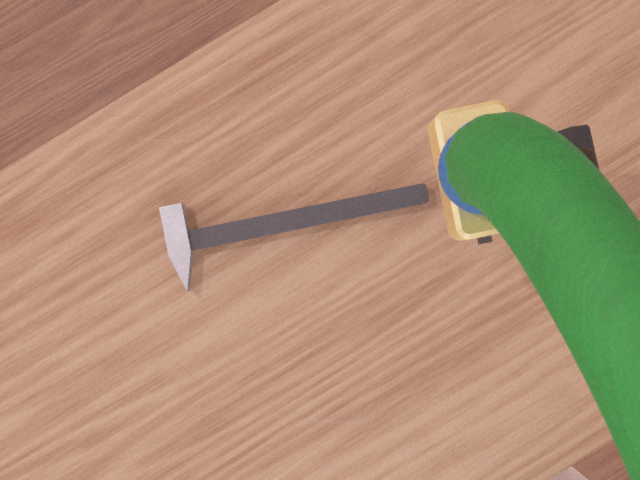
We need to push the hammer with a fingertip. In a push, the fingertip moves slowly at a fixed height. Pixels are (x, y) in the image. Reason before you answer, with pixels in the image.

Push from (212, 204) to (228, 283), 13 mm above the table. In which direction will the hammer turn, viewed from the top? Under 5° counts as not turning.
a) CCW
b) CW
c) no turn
Center of mass: (198, 236)
Looking along the push, its line passes 19 mm left of the center of mass.
Pushing on the left turns it clockwise.
Answer: b
